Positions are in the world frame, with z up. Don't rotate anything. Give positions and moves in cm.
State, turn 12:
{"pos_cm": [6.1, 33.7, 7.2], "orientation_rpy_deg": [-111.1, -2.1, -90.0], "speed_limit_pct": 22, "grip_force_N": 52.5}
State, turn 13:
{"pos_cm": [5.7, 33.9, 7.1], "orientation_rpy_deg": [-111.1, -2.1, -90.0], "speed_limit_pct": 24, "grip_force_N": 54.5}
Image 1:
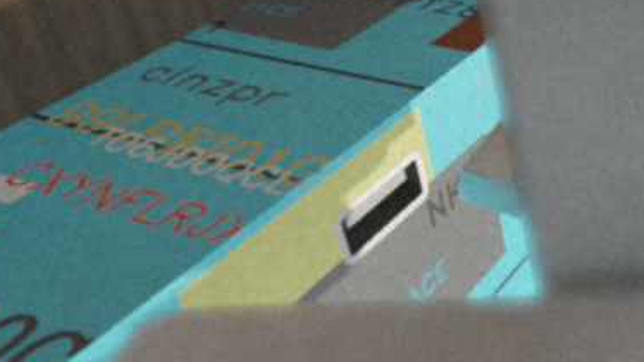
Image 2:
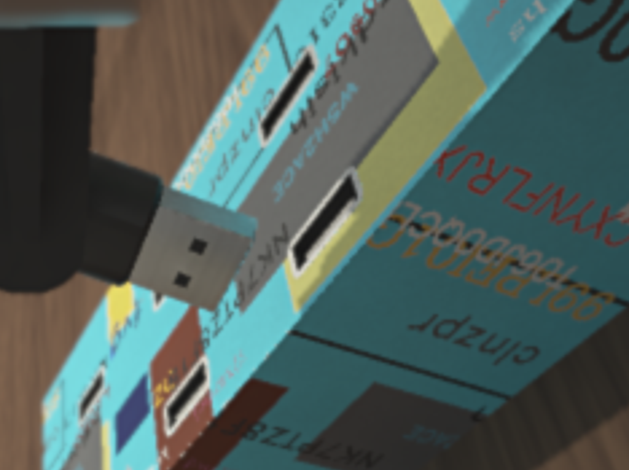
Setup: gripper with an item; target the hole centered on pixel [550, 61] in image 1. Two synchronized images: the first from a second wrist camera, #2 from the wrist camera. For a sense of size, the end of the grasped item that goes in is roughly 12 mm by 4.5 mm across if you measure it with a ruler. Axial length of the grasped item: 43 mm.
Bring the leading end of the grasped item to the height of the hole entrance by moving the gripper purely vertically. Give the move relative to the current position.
[0.0, 0.0, -1.0]
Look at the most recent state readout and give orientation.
[-111.1, -2.1, -90.0]
